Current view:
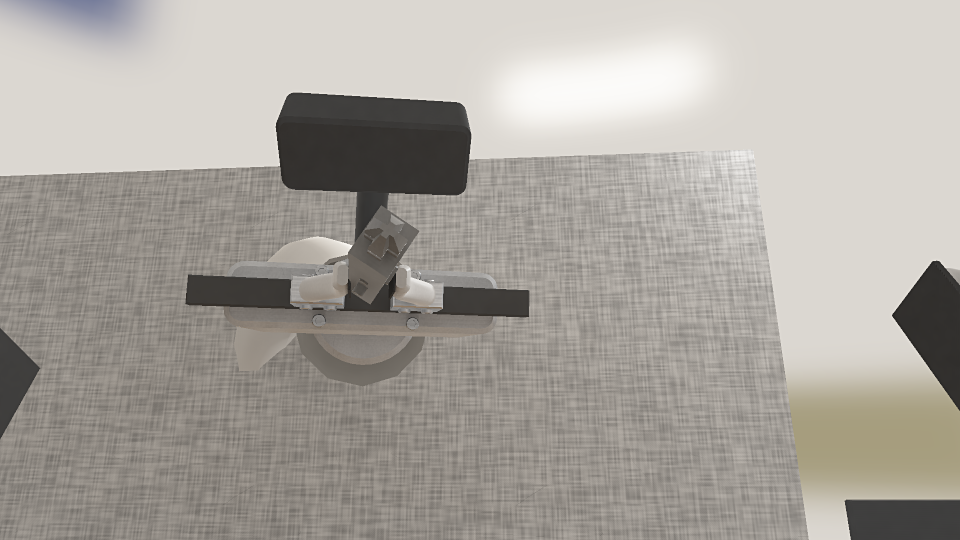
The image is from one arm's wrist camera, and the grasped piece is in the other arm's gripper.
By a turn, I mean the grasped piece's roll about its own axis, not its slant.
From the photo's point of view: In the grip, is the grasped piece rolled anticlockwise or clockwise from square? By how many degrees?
clockwise, 31°
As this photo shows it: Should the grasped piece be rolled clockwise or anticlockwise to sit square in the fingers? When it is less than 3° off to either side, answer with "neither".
anticlockwise
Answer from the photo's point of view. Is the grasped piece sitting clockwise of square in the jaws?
yes
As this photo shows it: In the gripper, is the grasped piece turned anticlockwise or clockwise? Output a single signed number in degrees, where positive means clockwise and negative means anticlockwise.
+31
